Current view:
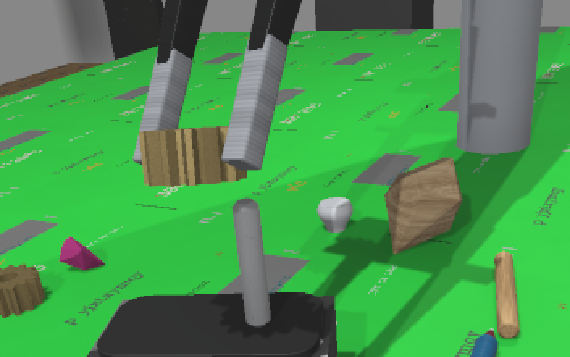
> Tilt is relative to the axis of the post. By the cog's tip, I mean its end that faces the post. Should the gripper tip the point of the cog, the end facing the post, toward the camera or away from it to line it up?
Away from it
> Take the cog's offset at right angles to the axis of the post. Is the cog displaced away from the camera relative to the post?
No
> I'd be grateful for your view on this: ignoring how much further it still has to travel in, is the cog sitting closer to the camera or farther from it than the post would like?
closer
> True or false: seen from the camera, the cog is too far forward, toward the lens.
True
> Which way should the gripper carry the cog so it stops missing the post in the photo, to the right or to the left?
It should carry it to the right.
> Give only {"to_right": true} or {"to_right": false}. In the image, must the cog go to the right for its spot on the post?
{"to_right": true}
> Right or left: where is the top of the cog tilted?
right
